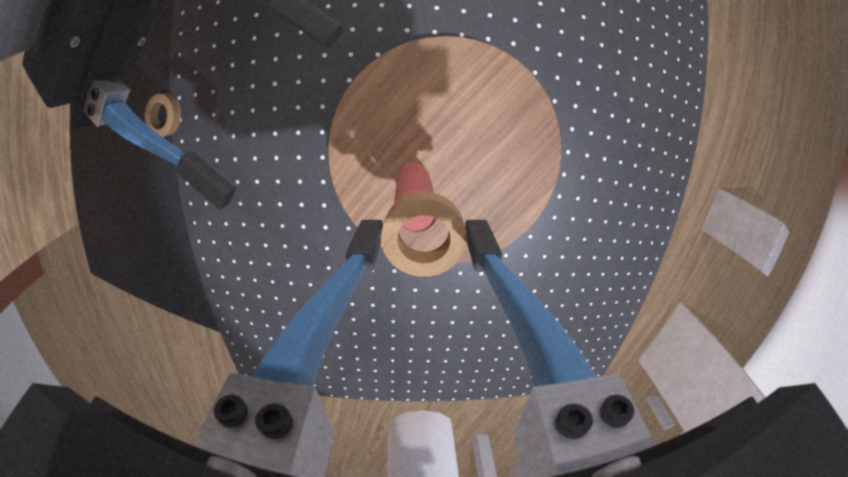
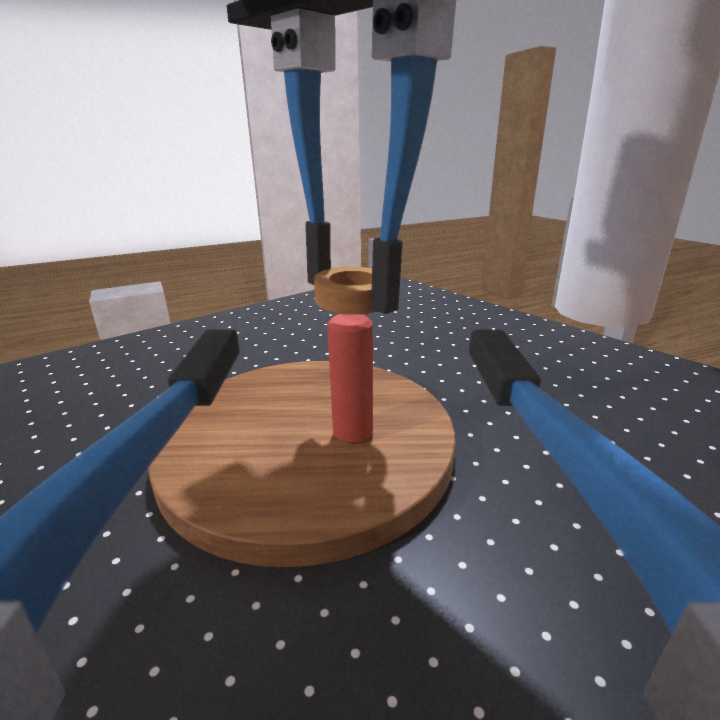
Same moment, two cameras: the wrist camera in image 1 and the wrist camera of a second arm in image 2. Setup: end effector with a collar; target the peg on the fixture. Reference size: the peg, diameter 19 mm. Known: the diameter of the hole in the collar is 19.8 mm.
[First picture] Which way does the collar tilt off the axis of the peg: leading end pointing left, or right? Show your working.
Leading end at (424, 229)
10 mm back along its center line: (424, 240)
If it were straight, that would be at (425, 240)
The difference has a component of 1.4 px left
At about 2.71 px/mm, that's 1.4 / 2.71 = 0.5 mm
Its back end leans asin(0.5 / 10) = 3° that way, so its leading end points right
So: Right
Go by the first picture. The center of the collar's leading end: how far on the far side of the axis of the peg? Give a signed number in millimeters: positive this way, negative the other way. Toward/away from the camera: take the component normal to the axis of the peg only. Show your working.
The first picture: leading end at (424, 229), peg at (416, 213)
The second picture: leading end at (353, 300), peg at (349, 319)
Let g be the gap along the axis, d the offset away from the first picture's camera, and s the offset to the right in the first picture
s ≈ 2.5 mm
In the first picture it looks 6.7 mm out along the axis: 0.36 g + 0.93 d - 0.03 s = 6.7
In the second picture it looks 7.7 mm out along the axis: 0.94 g + 0.25 d + 0.24 s = 7.7
Solving: g = 6.3 mm, d = 4.9 mm
So: 4.9
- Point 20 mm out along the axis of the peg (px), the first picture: (417, 233)
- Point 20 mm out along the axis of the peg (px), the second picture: (348, 271)
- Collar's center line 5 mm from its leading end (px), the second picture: (353, 289)
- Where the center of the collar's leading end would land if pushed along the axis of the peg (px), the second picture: (353, 314)
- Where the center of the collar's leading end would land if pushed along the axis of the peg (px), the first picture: (423, 223)
